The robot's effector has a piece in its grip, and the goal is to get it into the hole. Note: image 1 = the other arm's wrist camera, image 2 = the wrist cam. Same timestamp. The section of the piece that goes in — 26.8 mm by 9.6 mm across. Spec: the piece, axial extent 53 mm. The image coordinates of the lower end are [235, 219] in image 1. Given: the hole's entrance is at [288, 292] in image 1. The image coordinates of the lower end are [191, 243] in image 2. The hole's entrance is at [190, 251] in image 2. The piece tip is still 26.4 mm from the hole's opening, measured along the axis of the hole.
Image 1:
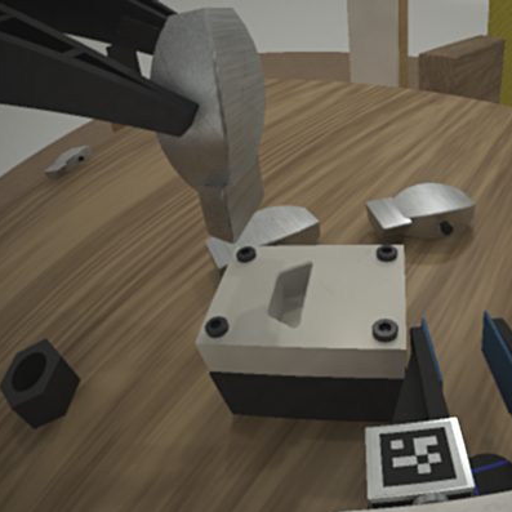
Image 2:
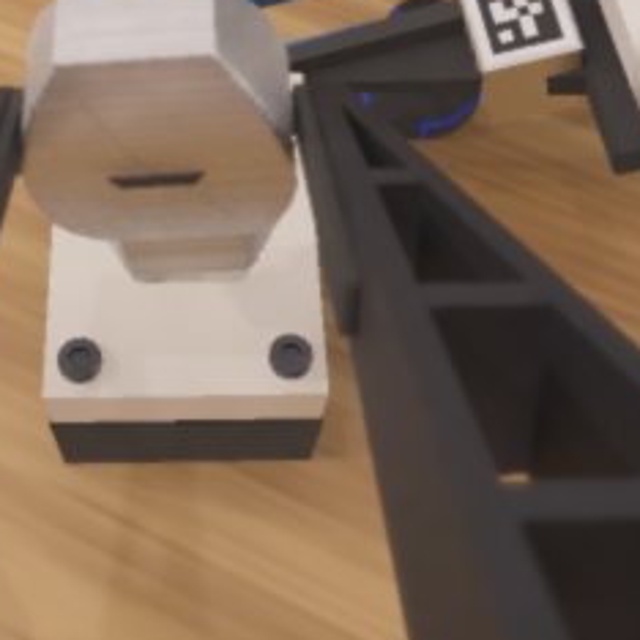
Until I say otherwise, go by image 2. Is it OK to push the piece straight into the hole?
No. Swing the piece's upper end 6 deg right, pivoting on its lower end. Shift the piece 10.3 mm farther from the camera. Then push it straight in.
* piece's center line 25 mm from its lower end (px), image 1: [217, 127]
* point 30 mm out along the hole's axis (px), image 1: [269, 205]
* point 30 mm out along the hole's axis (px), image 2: [189, 165]
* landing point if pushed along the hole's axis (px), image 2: [191, 311]
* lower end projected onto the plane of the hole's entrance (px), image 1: [255, 292]
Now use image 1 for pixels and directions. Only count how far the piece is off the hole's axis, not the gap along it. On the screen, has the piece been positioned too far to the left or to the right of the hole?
It has been positioned too far to the left.
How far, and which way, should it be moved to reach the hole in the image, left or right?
9.5 mm right
